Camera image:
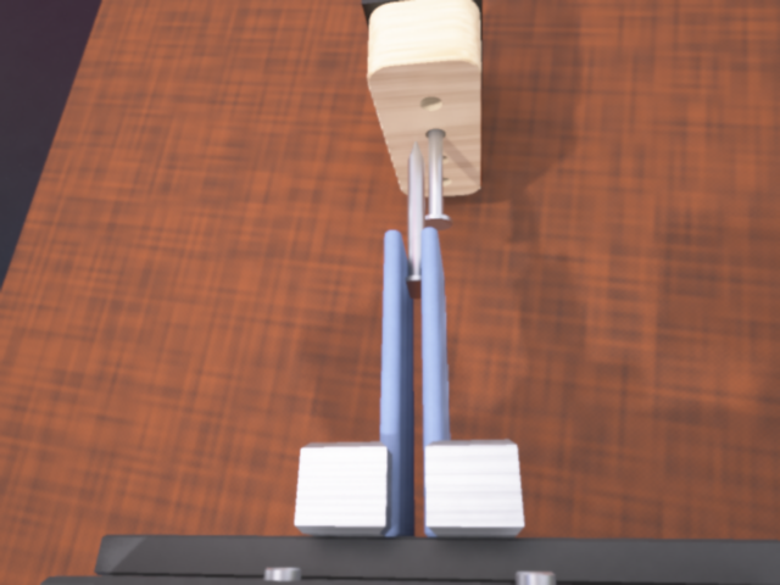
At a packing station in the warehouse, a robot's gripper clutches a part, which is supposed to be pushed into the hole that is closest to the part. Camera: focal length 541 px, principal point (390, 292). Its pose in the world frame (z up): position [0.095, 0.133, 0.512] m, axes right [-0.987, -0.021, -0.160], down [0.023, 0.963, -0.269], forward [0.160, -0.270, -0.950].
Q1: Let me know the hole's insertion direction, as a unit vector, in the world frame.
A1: [0.00, -1.00, 0.00]

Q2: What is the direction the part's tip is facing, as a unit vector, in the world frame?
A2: [0.04, -0.98, -0.19]

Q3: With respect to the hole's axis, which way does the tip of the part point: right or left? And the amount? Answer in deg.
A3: Left, 1°

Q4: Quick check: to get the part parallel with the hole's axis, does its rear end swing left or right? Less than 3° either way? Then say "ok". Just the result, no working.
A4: ok

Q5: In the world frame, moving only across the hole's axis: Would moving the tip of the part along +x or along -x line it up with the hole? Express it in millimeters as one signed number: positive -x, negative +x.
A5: 3.6

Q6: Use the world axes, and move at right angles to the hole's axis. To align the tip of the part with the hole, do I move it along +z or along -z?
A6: -z

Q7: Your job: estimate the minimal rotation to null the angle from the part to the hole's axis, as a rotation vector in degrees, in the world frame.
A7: [-11, 0, -2]

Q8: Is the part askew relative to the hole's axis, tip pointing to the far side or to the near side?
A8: Far side

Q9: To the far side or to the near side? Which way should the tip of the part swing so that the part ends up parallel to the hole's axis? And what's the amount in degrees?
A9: Near side, 11°
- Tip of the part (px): (415, 141)
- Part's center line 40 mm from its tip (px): (417, 288)
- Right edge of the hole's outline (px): (442, 103)
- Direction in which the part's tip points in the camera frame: [0.01, -0.89, 0.46]
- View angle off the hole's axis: 55°
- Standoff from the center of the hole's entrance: 11.3 mm
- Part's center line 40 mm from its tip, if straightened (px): (414, 301)
